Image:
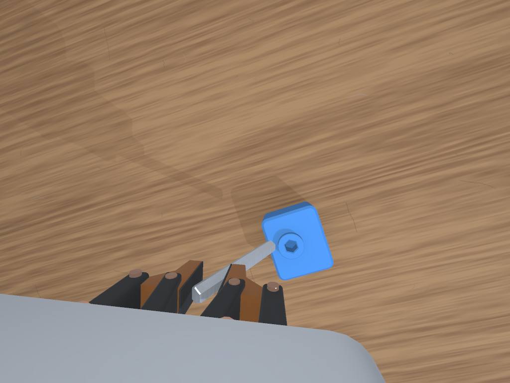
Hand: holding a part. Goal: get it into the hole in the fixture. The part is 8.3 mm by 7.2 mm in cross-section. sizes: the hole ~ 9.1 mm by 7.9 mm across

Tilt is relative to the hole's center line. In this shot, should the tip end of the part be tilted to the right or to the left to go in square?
It should be tilted to the left.
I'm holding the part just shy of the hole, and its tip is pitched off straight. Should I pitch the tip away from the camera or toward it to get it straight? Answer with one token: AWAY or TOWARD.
AWAY
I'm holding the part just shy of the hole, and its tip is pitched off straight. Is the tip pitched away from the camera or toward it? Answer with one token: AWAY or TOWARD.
TOWARD
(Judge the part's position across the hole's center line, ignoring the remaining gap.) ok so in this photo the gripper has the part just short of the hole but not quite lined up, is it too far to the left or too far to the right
too far to the left
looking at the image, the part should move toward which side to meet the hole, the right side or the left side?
the right side
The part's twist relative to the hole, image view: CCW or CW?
CW
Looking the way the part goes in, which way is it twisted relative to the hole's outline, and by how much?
Clockwise, 20.7°
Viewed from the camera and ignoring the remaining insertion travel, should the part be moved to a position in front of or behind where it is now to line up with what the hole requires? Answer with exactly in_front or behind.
behind
